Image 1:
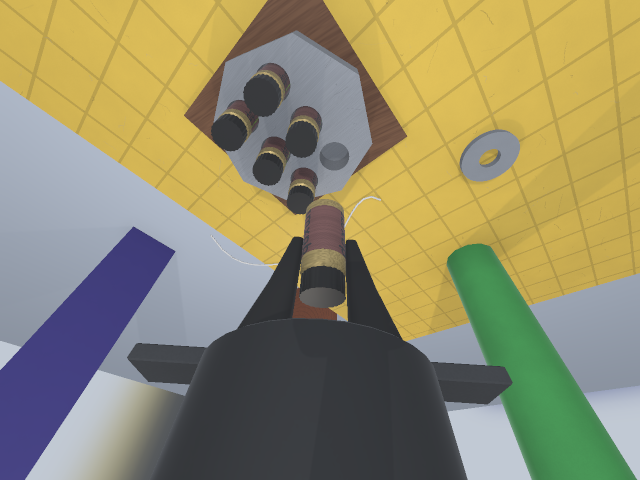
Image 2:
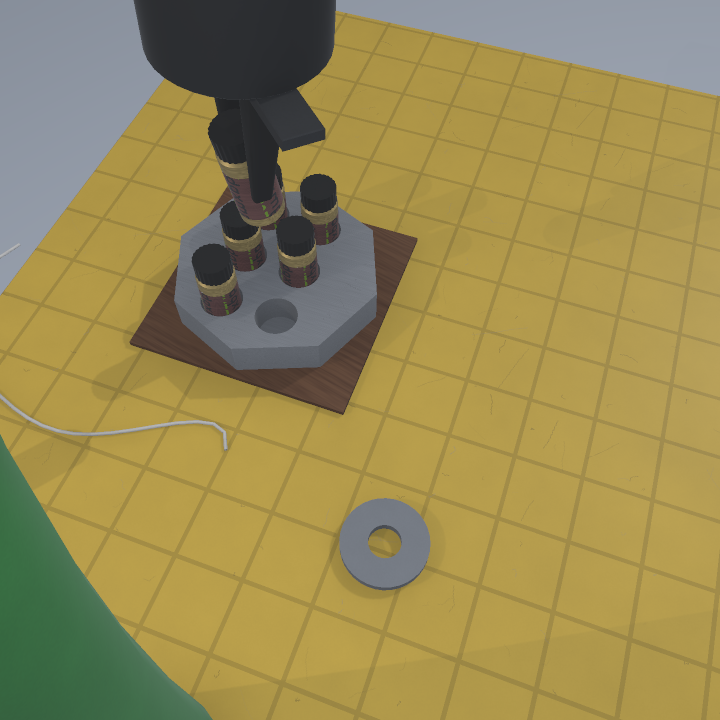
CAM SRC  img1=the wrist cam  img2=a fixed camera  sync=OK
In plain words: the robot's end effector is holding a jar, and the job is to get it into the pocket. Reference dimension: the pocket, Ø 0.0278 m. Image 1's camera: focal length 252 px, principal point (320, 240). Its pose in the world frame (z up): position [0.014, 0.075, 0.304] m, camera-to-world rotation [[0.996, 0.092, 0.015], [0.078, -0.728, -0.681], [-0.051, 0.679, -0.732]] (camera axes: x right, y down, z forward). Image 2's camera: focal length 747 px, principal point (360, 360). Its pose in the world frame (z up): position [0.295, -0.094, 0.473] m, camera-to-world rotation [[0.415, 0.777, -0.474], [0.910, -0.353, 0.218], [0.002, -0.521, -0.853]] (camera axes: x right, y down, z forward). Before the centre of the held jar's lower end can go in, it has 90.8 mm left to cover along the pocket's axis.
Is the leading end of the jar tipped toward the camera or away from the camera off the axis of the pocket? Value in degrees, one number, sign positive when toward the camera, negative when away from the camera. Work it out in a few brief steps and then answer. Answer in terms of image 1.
Leading end at (325, 211)
50 mm back along its center line: (323, 277)
If it were straight, that would be at (321, 268)
The difference has a component of 9.0 px away from the camera
At about 1.23 px/mm, that's 9.0 / 1.23 = 7.3 mm
Its tail end leans asin(7.3 / 50) = 8° that way, so its leading end points toward the camera
So: 8
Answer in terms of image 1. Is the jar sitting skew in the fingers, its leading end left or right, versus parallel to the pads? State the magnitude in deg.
1° left
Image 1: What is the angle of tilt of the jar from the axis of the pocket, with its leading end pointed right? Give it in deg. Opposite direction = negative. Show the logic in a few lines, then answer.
Leading end at (325, 211)
50 mm back along its center line: (323, 277)
If it were straight, that would be at (321, 268)
The difference has a component of 1.7 px right
At about 1.9 px/mm, that's 1.7 / 1.9 = 0.9 mm
Its tail end leans asin(0.9 / 50) = 1° that way, so its leading end points left
So: -1
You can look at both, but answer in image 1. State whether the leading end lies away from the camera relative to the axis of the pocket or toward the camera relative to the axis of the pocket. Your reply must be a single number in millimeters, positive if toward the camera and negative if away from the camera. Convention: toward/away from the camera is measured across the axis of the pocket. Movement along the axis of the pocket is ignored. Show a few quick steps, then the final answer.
Image 1: leading end at (325, 211), pocket at (334, 156)
Image 2: leading end at (263, 209), pocket at (276, 315)
Let g be the gap along the axis, d the offset away from image 1's camera, and s the offset to the right in image 1
s ≈ -5.4 mm
In image 1 it looks 33.9 mm out along the axis: 0.42 g + 0.91 d + 0.02 s = 33.9
In image 2 it looks 57.7 mm out along the axis: 0.58 g - 0.25 d - 0.78 s = 57.7
Solving: g = 90.4 mm, d = -4.3 mm
So: 4.3
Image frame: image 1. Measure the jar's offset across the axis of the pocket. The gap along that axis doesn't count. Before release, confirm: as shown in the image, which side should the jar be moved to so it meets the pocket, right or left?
Right
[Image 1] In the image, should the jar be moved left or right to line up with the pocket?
Right
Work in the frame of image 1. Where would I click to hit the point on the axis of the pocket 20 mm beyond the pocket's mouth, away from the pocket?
(334, 166)
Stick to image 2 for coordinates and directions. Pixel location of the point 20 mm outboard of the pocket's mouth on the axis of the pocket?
(273, 297)
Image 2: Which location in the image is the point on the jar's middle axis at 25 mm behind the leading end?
(251, 179)
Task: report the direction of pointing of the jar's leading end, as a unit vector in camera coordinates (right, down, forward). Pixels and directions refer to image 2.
[0.12, 0.44, 0.89]
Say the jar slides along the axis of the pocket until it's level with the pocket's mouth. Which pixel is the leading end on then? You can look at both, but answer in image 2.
(278, 307)
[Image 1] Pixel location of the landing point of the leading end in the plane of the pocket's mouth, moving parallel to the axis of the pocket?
(328, 152)
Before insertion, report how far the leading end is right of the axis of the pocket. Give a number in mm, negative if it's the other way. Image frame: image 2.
2.3
